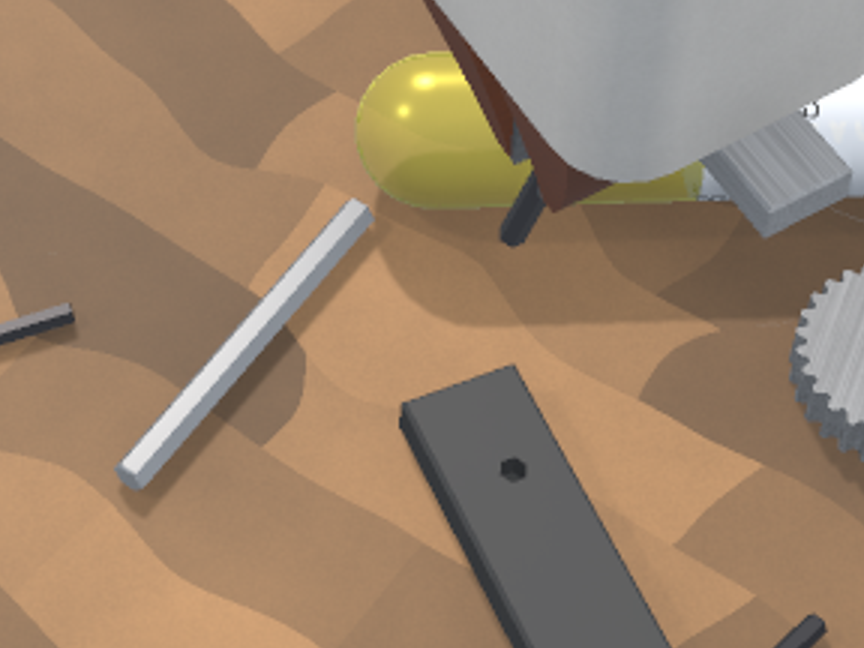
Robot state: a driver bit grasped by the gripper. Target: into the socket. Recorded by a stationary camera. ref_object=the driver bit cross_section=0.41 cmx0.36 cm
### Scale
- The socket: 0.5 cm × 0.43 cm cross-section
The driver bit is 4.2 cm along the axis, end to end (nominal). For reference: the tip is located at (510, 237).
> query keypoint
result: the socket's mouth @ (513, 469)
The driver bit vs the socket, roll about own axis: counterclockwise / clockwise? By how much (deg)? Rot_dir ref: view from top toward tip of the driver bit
Can't tell exactly from this view: somewhere between 8° clockwise and 25° counterclockwise. I'd look again from closer, or from another side.
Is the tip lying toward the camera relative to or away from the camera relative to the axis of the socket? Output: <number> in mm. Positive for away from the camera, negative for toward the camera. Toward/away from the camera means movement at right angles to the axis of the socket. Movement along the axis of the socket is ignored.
-2
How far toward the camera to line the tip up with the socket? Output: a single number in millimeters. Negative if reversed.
-2
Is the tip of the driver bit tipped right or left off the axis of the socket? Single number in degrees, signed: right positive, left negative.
-14
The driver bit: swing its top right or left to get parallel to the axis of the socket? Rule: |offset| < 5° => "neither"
Left
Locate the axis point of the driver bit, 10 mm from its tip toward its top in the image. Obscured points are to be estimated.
(532, 199)
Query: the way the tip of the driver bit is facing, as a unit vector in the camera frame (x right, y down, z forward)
[-0.22, 0.57, 0.79]
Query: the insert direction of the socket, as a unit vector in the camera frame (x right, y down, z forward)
[0.02, 0.61, 0.79]
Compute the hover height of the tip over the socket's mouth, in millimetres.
69 mm
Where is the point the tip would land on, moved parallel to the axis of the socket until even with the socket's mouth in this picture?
(482, 477)
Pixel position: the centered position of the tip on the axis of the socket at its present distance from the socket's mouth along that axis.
(546, 228)
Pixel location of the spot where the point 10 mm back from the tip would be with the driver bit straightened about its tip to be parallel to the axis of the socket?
(515, 196)
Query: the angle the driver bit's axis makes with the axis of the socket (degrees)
14°
